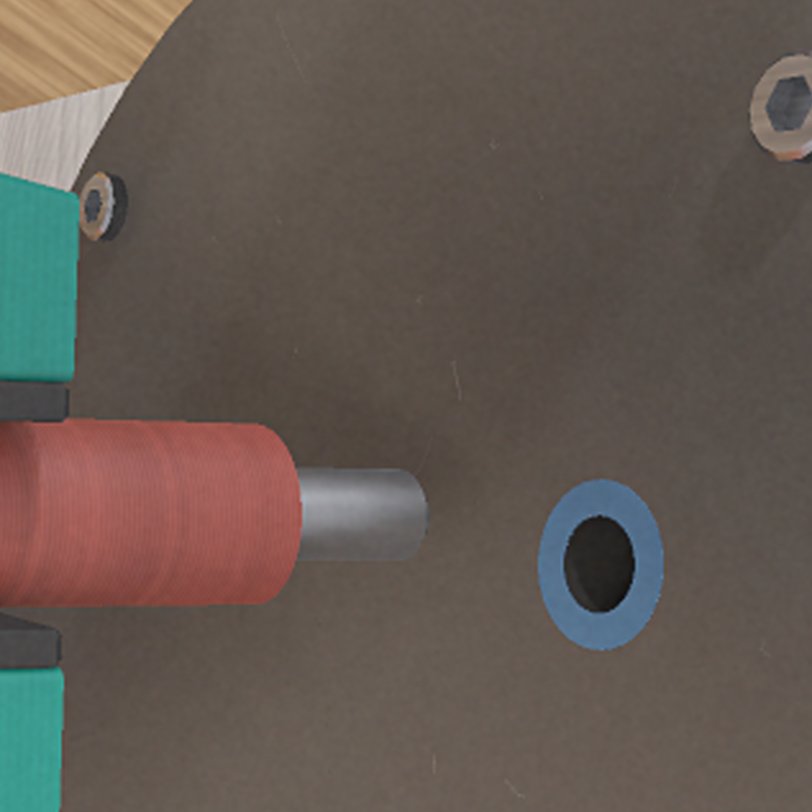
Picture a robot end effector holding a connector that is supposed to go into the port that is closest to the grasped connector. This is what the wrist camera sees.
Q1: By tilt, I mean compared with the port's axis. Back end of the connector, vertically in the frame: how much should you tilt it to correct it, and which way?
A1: 3°, up

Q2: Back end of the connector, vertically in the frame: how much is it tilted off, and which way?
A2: 3°, down

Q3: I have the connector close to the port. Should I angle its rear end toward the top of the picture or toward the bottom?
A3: Top

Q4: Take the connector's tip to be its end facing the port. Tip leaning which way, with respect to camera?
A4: Toward the camera.

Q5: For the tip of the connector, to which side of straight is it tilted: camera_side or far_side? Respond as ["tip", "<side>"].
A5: ["tip", "camera_side"]

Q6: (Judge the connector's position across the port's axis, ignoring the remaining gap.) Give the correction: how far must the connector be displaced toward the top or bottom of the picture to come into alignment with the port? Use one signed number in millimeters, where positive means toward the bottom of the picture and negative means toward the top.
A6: +2 mm
